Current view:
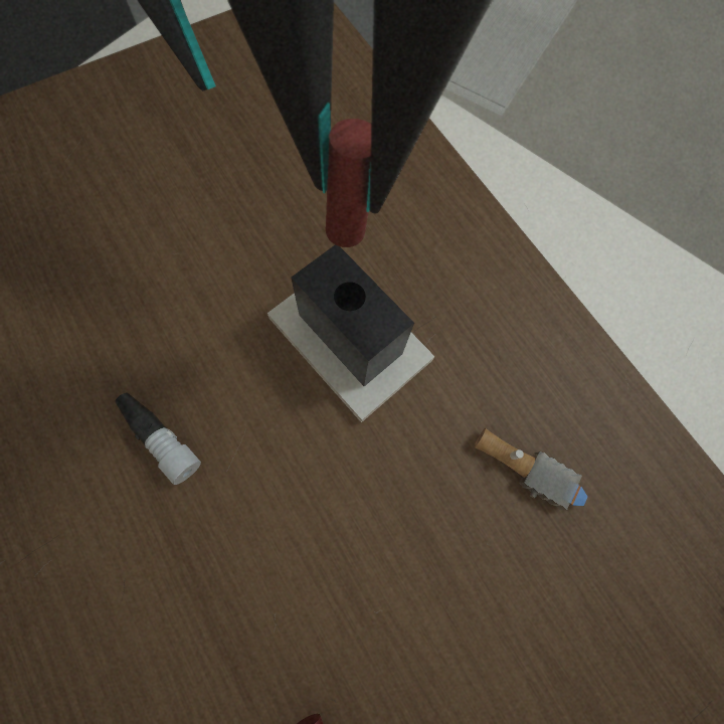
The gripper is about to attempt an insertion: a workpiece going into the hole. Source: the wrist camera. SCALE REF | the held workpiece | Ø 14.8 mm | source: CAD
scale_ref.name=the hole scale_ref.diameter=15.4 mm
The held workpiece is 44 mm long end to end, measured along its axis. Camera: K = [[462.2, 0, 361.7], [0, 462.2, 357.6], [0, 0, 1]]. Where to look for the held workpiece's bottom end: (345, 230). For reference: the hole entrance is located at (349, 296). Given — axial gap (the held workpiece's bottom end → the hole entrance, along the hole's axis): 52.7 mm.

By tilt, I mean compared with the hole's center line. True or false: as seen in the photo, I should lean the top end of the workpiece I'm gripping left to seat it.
True
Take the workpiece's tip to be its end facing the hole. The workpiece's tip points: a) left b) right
a
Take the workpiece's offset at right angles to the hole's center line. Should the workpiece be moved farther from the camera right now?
No
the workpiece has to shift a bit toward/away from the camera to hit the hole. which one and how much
toward, 1.3 mm
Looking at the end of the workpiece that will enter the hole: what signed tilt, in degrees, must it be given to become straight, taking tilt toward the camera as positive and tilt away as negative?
-2°
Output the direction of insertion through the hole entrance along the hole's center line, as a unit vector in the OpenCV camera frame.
[-0.04, 0.32, 0.95]
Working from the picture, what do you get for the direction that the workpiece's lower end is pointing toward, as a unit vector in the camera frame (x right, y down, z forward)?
[-0.10, 0.35, 0.93]
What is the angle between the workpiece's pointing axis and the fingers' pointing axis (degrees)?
4°
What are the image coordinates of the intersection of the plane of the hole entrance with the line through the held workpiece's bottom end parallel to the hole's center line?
(344, 293)
